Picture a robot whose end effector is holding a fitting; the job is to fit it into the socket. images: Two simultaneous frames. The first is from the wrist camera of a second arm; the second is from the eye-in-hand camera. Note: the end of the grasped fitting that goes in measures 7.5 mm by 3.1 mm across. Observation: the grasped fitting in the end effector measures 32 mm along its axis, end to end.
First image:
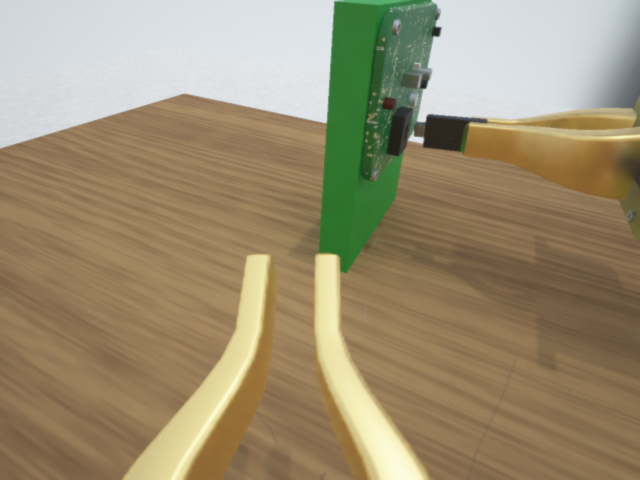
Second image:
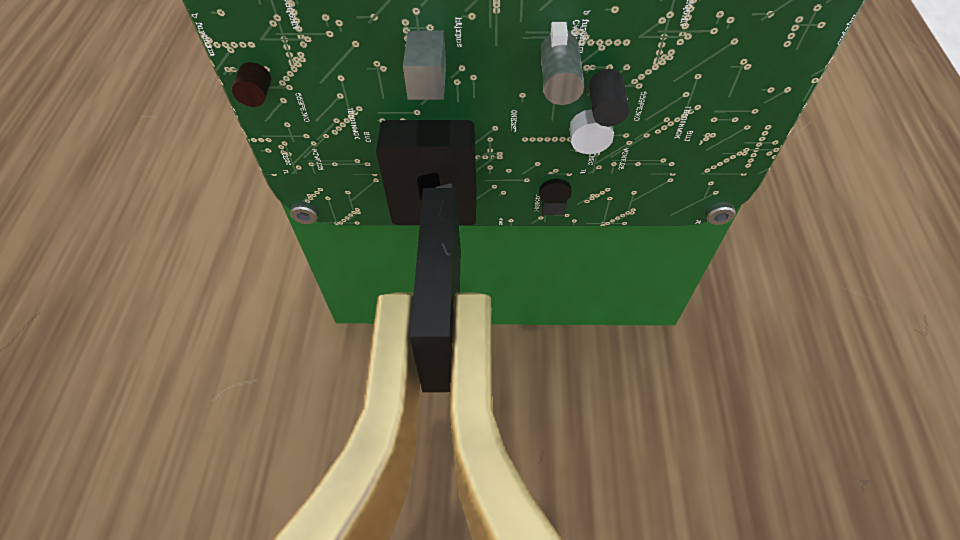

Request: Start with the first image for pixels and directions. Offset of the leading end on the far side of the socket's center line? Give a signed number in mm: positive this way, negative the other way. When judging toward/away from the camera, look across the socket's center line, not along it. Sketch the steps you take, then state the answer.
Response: The first image: leading end at (414, 129), socket at (406, 132)
The second image: leading end at (444, 199), socket at (429, 189)
Let g be the gap along the axis, d the offset away from the first image's camera, and s the offset downward in the first image
s ≈ -2.0 mm
In the first image it looks 3.7 mm out along the axis: 0.98 g + 0.18 d = 3.7
In the second image it looks 2.6 mm across the axis (right is positive): 0.98 d - 0.18 s = 2.6
Solving: g = 3.4 mm, d = 2.3 mm
=> 2.3
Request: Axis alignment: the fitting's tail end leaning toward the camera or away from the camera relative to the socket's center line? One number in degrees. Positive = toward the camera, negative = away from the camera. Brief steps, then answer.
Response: If it were straight, the fitting would be seen about 81° from end-on
It's seen about 80° from end-on
Its tail end leans 81 - 80 = 1° toward the camera, so its leading end points away from the camera
=> 1
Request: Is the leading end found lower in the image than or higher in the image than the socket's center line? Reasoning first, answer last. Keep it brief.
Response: Leading end at (414, 129), socket at (406, 132)
Gap along the axis ≈ 3.3 mm
Pushed straight in, it lands at (408, 128)
Its miss has a component of 4.3 px up in the image
Scale that way ≈ 2.16 px/mm
Offset = 4.3 / 2.16 = 2.0 mm
=> higher
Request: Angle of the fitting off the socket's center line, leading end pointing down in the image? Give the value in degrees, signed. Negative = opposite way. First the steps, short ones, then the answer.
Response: Leading end at (414, 129)
20 mm back along its center line: (457, 134)
If it were straight, that would be at (456, 137)
The difference has a component of 3.8 px up in the image
At about 2.26 px/mm, that's 3.8 / 2.26 = 1.7 mm
Its tail end leans asin(1.7 / 20) = 5° that way, so its leading end points down in the image
=> 5
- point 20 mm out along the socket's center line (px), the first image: (447, 140)
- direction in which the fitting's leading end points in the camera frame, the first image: [-0.91, -0.20, 0.36]
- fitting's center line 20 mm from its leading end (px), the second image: (438, 295)
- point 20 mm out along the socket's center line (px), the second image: (421, 287)
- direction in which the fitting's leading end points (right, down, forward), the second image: [0.01, -0.78, 0.62]
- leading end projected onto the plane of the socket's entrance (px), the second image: (445, 184)
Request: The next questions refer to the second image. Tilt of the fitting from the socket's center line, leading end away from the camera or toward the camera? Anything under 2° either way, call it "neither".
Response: away
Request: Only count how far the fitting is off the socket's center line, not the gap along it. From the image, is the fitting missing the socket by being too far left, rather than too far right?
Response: No
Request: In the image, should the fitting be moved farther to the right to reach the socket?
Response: No
